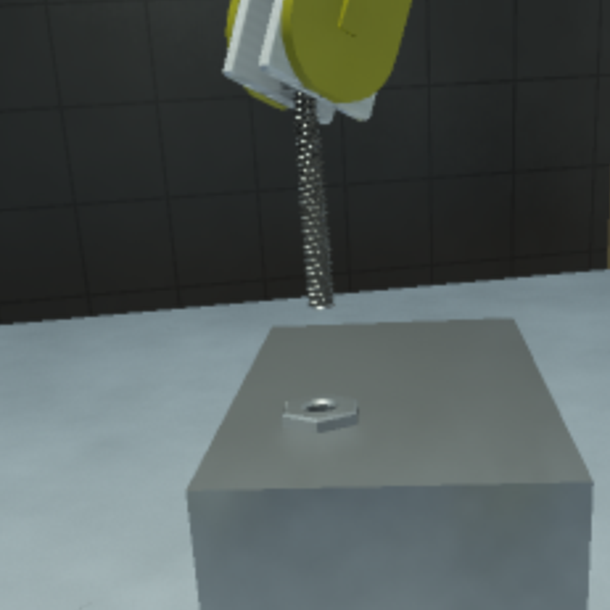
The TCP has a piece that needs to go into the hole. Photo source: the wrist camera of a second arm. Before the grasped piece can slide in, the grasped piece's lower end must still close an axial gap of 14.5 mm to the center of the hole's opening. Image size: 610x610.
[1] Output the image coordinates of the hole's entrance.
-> (320, 405)

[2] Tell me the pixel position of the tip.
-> (321, 307)

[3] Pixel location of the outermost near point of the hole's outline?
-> (320, 410)

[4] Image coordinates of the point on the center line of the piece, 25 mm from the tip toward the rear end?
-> (307, 124)

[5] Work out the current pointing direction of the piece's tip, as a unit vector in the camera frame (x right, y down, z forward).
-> [0.08, 0.95, 0.32]

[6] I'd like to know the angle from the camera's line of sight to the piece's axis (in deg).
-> 79°

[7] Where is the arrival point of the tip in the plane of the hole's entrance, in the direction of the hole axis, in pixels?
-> (327, 403)
